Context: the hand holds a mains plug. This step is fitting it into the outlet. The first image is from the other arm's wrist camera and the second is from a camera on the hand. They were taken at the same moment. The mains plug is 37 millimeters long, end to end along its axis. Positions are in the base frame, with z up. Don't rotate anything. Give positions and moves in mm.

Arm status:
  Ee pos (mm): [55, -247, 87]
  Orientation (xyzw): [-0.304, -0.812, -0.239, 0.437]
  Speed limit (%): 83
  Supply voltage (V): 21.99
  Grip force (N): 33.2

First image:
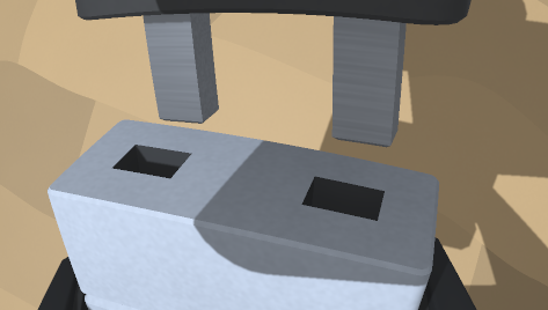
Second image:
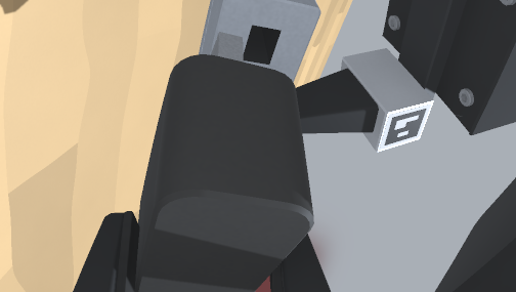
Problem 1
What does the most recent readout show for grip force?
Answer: 33.2 N
